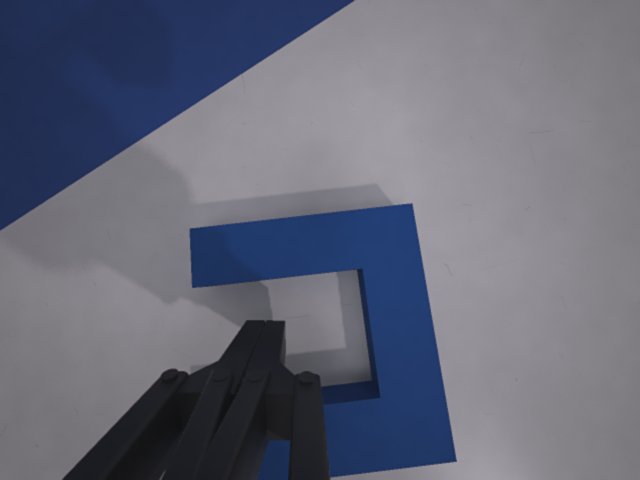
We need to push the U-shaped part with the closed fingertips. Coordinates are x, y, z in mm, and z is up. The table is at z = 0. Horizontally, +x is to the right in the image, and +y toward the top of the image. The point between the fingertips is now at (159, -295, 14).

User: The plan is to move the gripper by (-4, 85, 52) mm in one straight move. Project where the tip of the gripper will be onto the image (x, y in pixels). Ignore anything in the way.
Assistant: (223, 72)

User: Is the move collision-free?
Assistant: Yes
